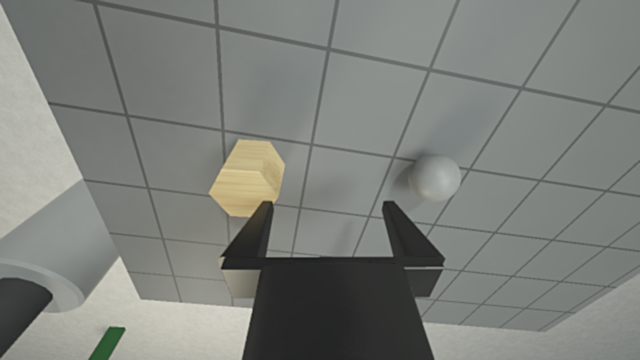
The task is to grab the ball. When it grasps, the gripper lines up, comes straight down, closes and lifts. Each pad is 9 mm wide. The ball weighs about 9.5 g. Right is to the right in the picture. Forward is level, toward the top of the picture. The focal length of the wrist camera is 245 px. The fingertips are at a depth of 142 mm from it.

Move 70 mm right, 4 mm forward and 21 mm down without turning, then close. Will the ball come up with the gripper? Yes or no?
Yes
